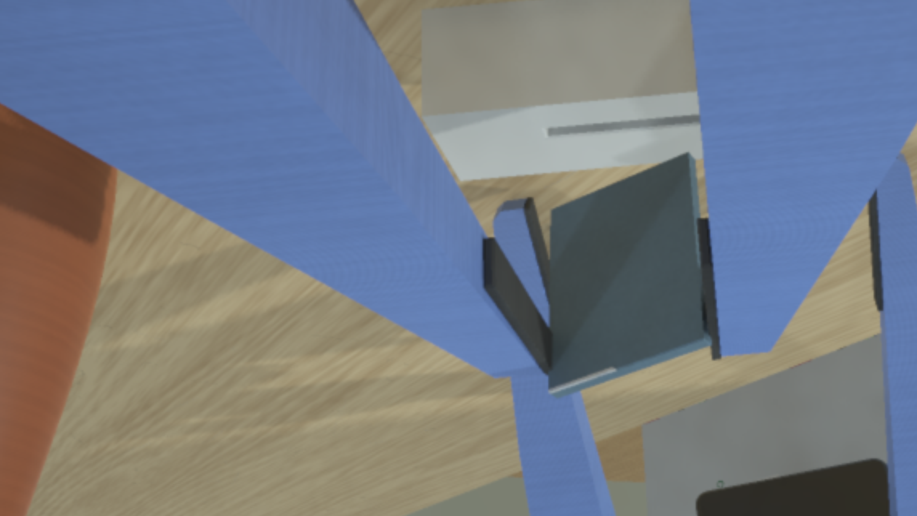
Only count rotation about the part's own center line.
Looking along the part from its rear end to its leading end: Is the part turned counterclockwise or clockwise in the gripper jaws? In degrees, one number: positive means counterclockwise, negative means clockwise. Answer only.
+25
